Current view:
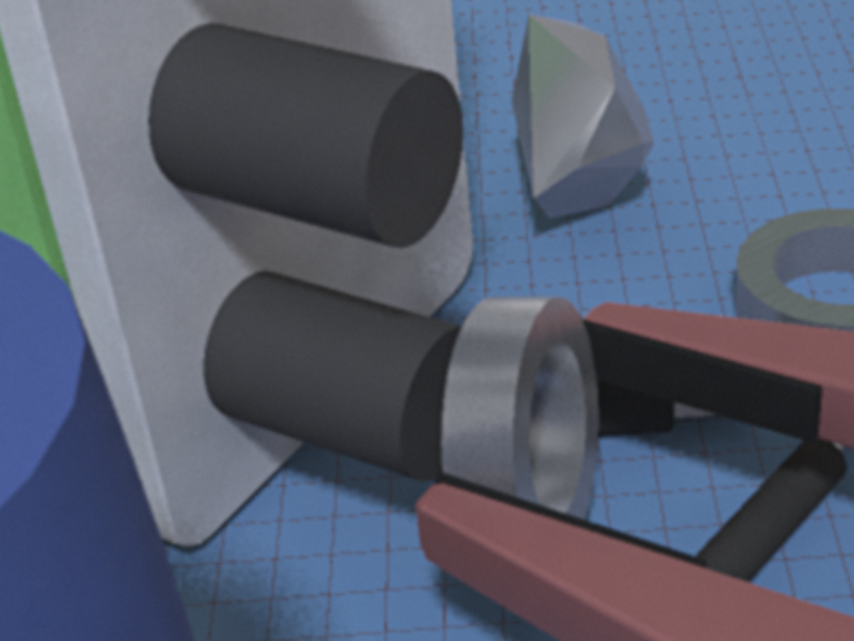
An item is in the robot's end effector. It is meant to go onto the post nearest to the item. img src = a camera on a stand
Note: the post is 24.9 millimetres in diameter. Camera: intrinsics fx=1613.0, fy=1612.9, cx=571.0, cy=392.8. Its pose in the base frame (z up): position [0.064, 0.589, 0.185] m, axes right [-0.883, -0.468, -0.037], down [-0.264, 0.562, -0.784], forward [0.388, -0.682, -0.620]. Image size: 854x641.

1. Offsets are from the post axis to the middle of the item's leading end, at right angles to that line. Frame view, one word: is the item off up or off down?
down
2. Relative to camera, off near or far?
Far
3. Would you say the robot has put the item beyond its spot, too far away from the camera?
Yes
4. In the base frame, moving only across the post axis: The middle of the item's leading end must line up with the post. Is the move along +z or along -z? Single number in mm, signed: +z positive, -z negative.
1.7
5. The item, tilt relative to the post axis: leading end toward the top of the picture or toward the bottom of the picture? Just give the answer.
Down
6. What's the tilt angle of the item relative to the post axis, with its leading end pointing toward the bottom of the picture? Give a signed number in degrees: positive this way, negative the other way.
15
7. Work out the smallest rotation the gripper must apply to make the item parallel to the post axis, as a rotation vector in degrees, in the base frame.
[0, -8, -13]
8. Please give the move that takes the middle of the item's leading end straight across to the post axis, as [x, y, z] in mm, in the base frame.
[0.0, 0.0, 1.7]
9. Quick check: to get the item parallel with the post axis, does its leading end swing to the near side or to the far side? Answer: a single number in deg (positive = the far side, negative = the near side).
3
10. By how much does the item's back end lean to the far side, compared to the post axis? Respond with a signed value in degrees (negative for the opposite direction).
3
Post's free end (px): (444,404)
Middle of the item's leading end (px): (491,427)
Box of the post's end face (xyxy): [400, 327, 484, 481]
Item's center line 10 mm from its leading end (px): (553,429)
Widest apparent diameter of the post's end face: 160 px
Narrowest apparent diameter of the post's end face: 73 px
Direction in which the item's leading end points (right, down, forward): [-0.95, -0.02, 0.31]
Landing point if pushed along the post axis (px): (444,413)
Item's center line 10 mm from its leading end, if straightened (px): (549,446)
